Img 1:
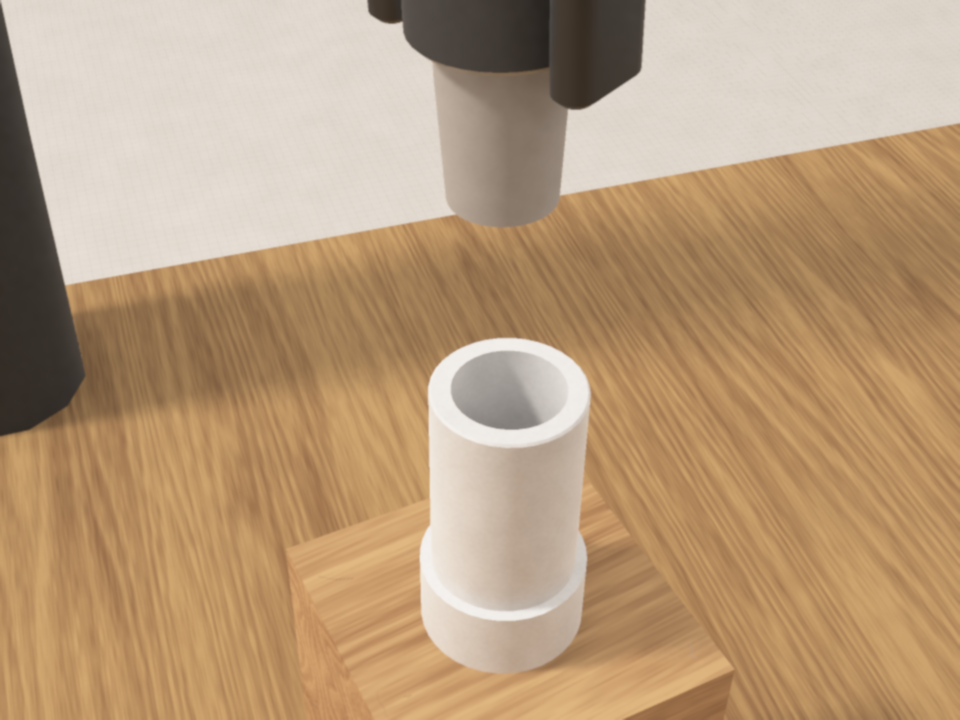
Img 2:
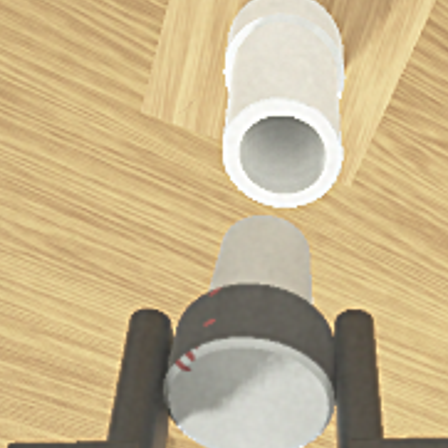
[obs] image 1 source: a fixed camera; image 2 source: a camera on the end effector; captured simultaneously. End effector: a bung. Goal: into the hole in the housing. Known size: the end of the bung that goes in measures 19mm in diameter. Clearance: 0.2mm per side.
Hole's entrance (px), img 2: (282, 156)

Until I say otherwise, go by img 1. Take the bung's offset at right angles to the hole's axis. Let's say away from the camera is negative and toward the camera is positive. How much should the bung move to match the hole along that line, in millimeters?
+1.8 mm

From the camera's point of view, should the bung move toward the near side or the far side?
Toward the near side.
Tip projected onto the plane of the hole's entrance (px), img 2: (270, 155)
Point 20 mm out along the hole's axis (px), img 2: (281, 205)
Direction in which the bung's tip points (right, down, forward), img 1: [0.01, 0.77, 0.64]
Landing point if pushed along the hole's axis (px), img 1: (497, 381)
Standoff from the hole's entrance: 3.66 cm
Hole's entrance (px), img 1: (509, 388)

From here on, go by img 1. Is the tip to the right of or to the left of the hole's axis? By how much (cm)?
0.20 cm left

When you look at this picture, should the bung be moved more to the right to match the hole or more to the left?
right

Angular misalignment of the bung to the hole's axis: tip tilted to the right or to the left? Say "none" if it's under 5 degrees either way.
none

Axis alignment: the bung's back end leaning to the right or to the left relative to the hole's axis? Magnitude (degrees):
1.6 degrees left
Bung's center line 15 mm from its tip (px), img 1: (502, 104)
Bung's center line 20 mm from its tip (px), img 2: (258, 320)
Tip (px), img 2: (265, 252)
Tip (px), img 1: (502, 195)

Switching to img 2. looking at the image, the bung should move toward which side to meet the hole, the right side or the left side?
the right side

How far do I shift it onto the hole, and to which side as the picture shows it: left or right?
2.7 mm to the right
